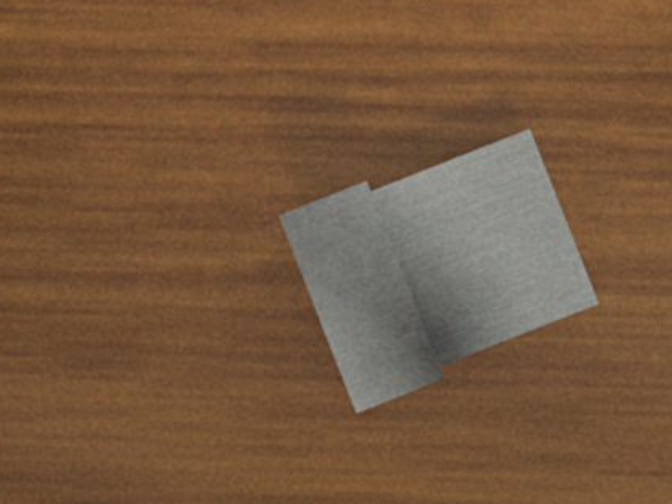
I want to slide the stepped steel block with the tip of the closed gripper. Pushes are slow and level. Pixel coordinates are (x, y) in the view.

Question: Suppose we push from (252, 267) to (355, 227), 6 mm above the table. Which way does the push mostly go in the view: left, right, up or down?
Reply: right

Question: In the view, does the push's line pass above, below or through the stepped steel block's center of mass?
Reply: Above it

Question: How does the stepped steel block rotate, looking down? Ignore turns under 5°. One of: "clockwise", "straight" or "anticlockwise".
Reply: clockwise
